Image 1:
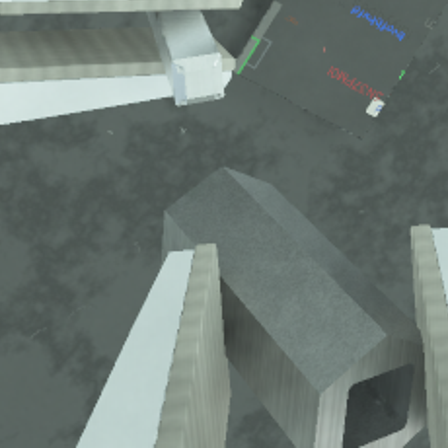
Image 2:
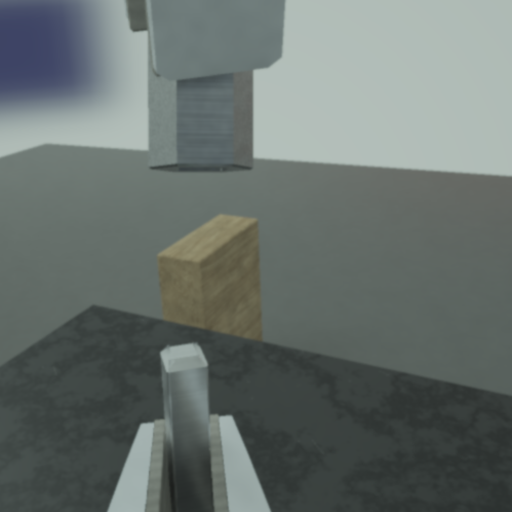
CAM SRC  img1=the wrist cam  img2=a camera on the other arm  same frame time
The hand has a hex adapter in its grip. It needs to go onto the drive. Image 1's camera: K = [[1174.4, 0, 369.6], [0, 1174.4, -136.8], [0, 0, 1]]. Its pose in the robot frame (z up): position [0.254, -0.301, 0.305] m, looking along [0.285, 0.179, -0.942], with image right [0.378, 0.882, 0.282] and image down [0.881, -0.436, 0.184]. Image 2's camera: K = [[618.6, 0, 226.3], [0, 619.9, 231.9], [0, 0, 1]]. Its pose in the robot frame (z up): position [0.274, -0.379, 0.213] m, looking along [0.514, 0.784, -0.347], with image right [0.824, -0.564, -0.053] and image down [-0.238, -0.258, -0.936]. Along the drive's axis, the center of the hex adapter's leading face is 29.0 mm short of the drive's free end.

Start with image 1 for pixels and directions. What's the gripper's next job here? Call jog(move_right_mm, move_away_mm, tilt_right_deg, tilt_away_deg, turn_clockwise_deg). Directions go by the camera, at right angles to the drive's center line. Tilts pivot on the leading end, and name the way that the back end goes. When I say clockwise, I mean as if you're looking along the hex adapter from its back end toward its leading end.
jog(3.6, -2.6, -15, -9, -8)
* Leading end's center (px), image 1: (215, 225)
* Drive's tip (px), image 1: (199, 83)
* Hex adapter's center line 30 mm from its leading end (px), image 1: (377, 406)
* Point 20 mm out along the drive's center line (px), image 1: (226, 153)
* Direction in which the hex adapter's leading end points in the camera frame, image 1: [-0.56, -0.26, 0.79]
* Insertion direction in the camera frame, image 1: [-0.28, -0.22, 0.93]
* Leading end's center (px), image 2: (201, 169)
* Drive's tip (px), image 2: (183, 351)
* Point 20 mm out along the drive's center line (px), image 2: (176, 228)
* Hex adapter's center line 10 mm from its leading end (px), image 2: (201, 94)
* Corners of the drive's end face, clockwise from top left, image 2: (163, 345), (196, 340), (203, 357), (169, 362)
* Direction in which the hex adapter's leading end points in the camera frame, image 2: [0.00, 1.00, 0.03]
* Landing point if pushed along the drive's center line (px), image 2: (208, 357)
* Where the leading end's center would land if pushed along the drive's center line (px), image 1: (179, 111)
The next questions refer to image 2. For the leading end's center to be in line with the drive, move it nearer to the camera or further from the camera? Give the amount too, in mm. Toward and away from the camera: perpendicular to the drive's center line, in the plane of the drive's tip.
Further, 2.3 mm
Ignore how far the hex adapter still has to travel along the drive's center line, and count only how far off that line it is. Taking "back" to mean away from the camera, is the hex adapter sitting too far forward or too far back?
too far forward
